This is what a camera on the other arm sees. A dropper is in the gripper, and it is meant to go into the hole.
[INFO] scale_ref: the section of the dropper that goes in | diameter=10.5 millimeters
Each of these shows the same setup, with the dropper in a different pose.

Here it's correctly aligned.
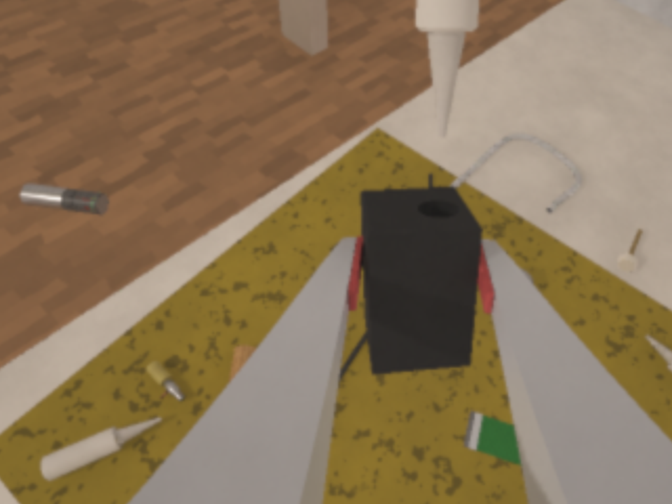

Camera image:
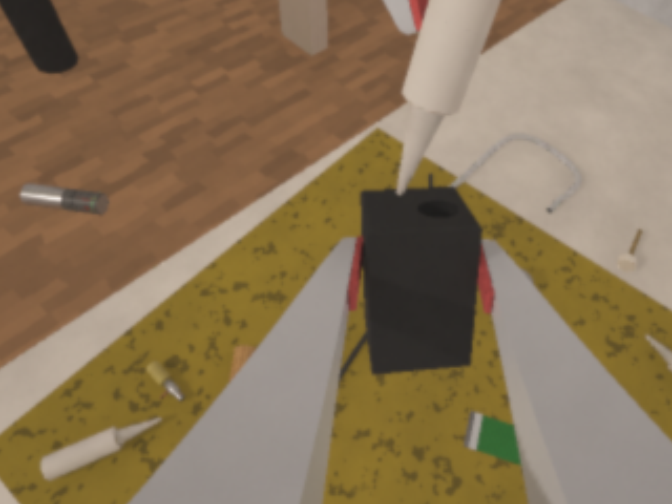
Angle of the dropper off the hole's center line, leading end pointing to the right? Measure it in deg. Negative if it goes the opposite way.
-16
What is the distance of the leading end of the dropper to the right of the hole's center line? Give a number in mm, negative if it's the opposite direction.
-12
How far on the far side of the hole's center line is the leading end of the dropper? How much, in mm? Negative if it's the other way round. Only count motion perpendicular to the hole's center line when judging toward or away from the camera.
-4
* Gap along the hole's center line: 7 mm

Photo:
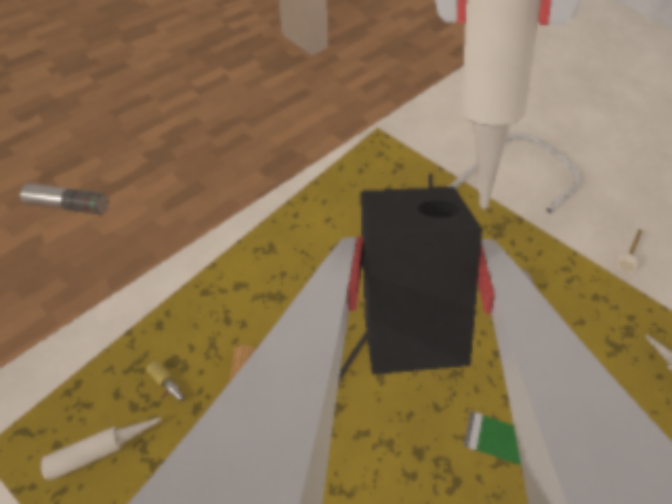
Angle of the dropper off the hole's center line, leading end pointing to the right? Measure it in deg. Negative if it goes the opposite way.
0
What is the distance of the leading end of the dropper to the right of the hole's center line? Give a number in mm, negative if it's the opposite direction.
14
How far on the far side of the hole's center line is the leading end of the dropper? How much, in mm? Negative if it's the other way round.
-7
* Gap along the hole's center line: 5 mm

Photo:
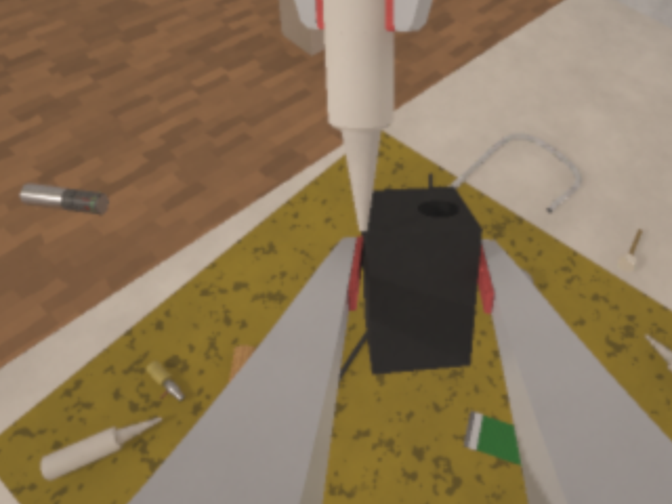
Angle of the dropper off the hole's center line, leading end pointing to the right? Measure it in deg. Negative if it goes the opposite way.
0
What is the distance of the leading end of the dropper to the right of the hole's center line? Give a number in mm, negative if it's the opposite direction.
-23
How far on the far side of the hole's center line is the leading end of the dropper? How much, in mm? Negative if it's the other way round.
-20
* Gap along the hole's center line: 2 mm

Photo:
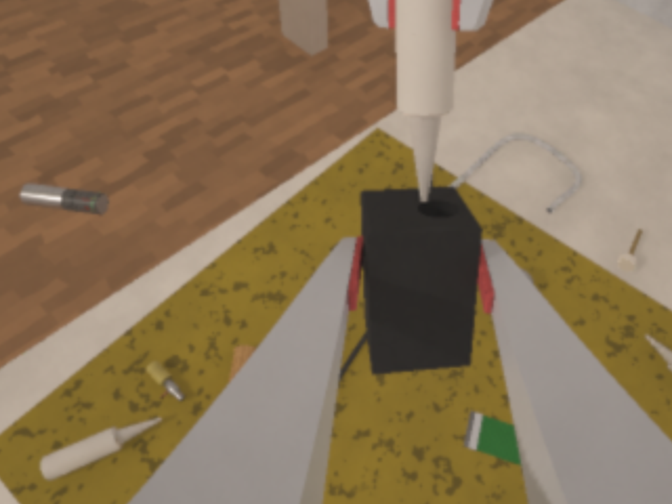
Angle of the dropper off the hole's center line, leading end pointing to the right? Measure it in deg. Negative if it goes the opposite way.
1
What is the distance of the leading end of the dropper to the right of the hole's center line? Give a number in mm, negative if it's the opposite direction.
-5
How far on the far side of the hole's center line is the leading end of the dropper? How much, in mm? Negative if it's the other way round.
4
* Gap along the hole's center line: 1 mm

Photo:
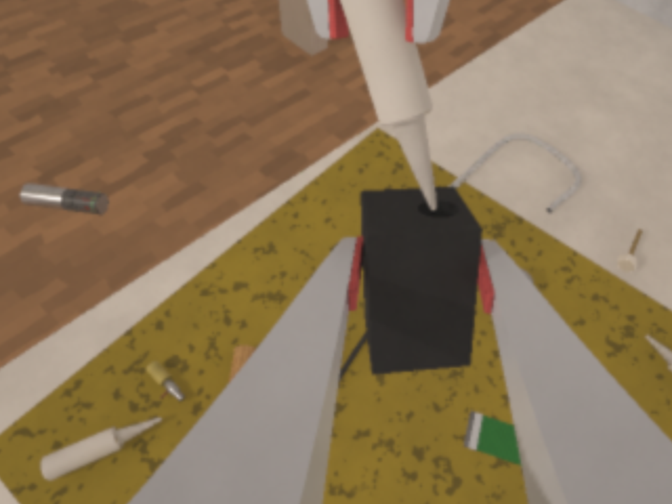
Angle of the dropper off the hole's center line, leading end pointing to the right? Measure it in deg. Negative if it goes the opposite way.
18
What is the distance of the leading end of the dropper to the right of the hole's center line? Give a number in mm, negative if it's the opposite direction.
-1
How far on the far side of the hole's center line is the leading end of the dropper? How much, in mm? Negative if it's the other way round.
-1
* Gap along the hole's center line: 0 mm

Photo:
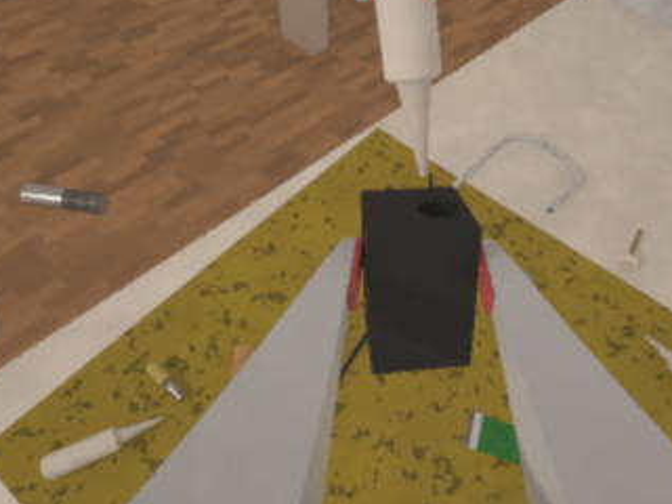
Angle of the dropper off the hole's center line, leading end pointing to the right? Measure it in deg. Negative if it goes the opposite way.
7
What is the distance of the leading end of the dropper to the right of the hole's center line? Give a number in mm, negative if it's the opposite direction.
-5
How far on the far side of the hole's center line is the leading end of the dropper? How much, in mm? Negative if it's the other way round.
2
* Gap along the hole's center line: 10 mm

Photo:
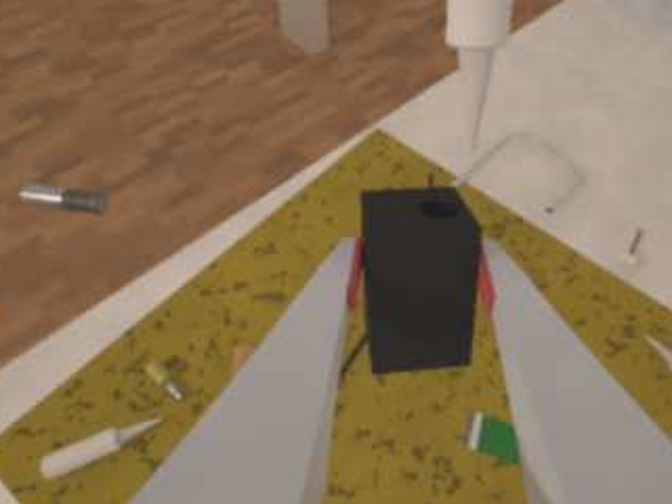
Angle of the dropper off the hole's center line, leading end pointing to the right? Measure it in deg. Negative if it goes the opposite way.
1
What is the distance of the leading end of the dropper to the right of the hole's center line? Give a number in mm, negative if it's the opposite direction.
9
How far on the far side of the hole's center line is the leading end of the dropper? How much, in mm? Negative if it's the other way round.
0
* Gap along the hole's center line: 20 mm
